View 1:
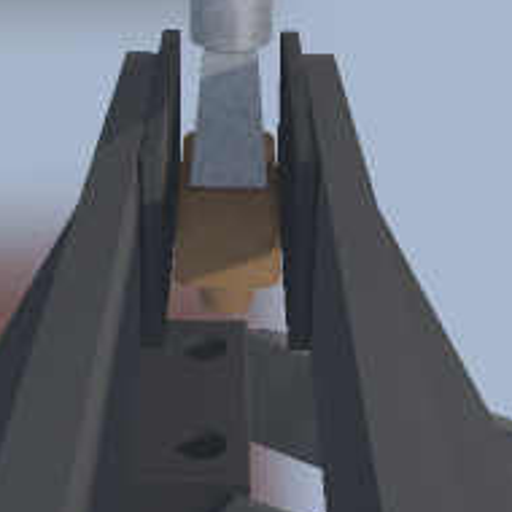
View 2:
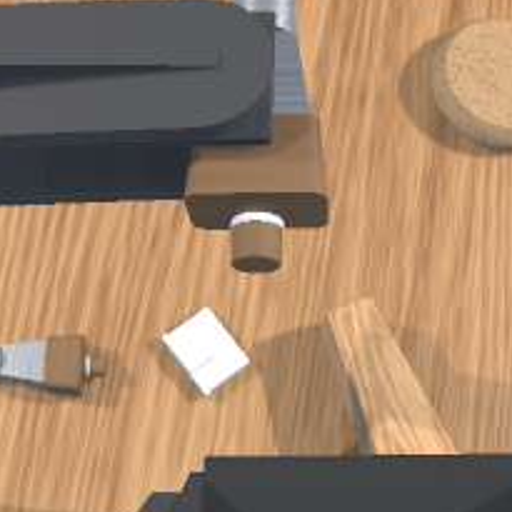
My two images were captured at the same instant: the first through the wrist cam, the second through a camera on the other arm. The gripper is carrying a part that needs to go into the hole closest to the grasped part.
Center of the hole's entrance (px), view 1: (201, 443)
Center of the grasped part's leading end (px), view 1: (226, 299)
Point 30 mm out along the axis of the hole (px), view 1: (201, 285)
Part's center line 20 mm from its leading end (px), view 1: (228, 174)
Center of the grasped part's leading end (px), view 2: (256, 265)
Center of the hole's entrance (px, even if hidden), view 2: (271, 463)
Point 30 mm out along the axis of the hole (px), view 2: (273, 269)
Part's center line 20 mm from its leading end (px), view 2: (259, 145)
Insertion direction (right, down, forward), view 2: [0.01, 0.95, -0.31]
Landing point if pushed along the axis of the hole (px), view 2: (252, 459)
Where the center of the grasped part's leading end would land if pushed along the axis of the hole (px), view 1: (224, 453)
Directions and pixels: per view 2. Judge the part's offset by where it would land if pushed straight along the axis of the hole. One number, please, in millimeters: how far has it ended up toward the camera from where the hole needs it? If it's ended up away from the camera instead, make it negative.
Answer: +3.4 mm
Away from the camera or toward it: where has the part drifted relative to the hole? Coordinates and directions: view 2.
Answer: Toward it
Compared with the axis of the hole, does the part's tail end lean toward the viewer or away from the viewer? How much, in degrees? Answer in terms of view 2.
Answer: 0°
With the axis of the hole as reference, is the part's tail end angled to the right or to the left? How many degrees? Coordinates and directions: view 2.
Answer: 0°
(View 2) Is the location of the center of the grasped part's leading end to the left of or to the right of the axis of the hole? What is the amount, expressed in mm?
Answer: Left, 2.6 mm
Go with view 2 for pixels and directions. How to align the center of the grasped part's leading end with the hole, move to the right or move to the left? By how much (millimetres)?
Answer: Right, 2.6 mm
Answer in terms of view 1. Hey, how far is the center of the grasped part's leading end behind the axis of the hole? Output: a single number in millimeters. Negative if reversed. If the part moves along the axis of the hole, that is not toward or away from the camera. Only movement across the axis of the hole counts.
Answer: -2.4
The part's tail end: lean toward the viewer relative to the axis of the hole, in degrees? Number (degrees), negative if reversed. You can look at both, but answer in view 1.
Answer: 0
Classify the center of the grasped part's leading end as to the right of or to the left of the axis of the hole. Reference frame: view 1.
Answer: Right
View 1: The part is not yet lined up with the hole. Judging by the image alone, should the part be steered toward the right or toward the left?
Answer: Toward the left
